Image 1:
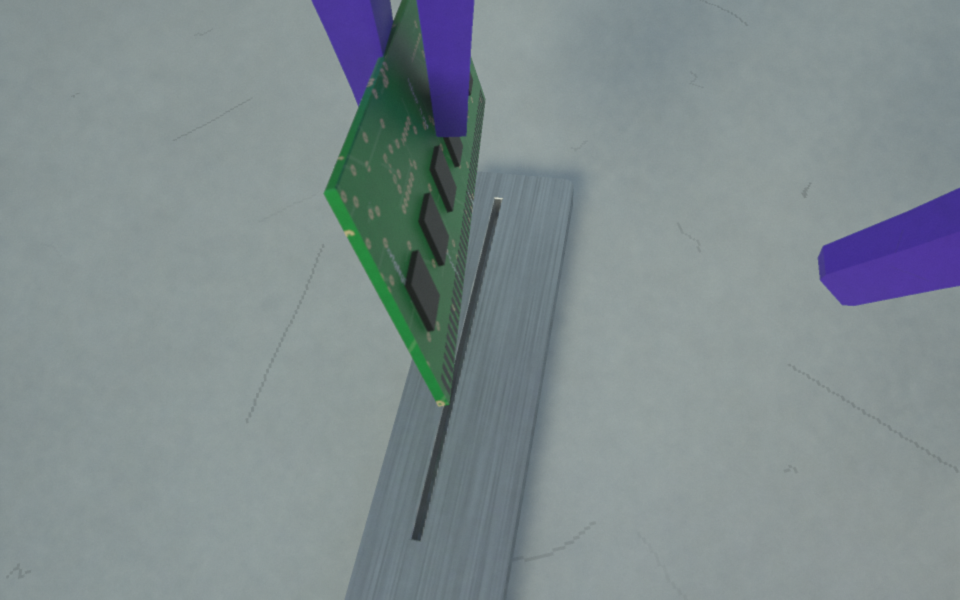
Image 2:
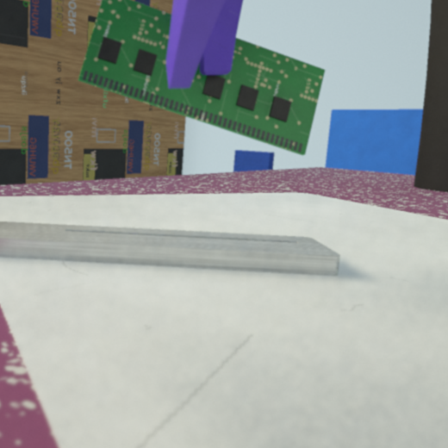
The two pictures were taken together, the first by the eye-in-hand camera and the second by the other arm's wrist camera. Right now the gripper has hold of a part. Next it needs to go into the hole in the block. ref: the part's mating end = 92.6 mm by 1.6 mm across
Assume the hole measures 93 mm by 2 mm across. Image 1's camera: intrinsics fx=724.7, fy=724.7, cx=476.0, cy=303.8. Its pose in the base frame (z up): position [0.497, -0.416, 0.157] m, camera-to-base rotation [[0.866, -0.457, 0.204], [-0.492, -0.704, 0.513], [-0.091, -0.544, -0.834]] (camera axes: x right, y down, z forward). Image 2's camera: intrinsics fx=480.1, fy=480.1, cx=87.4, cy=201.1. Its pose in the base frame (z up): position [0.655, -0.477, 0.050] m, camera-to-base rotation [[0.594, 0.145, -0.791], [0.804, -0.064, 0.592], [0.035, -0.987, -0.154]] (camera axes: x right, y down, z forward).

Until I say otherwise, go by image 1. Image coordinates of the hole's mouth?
(462, 345)
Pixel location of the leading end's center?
(468, 214)
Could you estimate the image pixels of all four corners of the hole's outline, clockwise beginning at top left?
(493, 203), (500, 204), (422, 531), (413, 529)
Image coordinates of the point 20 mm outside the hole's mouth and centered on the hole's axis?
(452, 299)
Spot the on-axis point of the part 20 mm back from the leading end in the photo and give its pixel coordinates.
(430, 119)
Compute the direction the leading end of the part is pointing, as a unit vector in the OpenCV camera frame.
[0.31, 0.72, 0.61]
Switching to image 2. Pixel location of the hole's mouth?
(179, 236)
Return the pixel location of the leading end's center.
(194, 118)
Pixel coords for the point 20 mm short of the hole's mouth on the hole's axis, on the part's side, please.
(182, 187)
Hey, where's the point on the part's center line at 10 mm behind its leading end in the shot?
(201, 94)
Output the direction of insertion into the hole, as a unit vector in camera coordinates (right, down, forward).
[-0.03, 0.99, 0.15]
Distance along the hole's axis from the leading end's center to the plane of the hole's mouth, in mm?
46.9 mm
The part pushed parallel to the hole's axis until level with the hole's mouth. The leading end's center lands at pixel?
(186, 239)
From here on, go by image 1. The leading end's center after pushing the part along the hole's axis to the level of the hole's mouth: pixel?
(488, 341)
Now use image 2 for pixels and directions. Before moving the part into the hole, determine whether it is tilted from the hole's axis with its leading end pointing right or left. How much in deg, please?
Left, 11°
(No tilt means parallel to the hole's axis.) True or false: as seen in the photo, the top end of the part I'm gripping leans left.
False
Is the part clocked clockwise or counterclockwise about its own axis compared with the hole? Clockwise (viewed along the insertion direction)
Counterclockwise
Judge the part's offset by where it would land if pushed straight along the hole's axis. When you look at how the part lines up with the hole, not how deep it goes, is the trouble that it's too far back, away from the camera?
No
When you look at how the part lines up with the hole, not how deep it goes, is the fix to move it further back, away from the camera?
Yes
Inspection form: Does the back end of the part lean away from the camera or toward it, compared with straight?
The back end leans 18° away from the camera.
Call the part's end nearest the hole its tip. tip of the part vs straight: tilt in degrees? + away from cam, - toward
-18°
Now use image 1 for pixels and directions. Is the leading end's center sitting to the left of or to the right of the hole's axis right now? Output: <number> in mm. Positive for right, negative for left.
6.1
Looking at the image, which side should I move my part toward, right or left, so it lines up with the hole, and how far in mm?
Left, 6.1 mm
